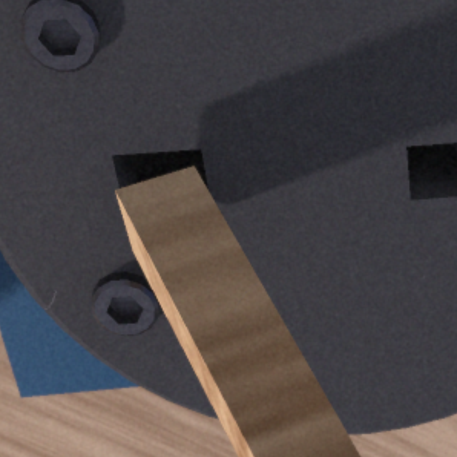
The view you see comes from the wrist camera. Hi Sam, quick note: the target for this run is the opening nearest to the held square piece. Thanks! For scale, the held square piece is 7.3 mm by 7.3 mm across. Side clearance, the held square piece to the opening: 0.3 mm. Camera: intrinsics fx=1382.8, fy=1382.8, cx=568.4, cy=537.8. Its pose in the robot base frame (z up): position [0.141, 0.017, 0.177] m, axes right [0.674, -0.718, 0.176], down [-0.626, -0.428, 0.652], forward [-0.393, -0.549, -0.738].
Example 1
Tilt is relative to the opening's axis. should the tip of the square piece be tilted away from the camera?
yes

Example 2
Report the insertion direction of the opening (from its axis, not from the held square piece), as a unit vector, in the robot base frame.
[0.00, 0.00, -1.00]

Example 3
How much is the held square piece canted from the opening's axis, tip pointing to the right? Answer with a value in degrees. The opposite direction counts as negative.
-22

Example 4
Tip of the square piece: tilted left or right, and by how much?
Left by 22°

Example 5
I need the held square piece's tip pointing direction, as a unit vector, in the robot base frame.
[-0.05, 0.39, -0.92]

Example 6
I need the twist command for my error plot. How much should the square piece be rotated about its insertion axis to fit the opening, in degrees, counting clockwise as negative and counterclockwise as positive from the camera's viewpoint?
-3°

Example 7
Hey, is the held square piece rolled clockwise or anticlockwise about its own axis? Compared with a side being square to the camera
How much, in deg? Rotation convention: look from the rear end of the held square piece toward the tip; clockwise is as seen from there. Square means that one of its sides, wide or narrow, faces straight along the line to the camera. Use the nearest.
clockwise, 11 deg

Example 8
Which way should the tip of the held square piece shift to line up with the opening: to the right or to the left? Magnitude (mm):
0.0 mm

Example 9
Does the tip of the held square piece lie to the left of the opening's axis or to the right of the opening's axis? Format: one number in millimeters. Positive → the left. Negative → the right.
0.0
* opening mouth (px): (164, 192)
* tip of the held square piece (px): (163, 209)
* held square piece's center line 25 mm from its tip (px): (265, 397)
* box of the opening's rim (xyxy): [111, 149, 215, 233]
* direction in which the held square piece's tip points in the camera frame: [-0.48, -0.74, 0.48]
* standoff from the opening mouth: 3.6 mm
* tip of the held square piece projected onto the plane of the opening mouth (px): (164, 190)
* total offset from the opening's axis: 0.1 mm
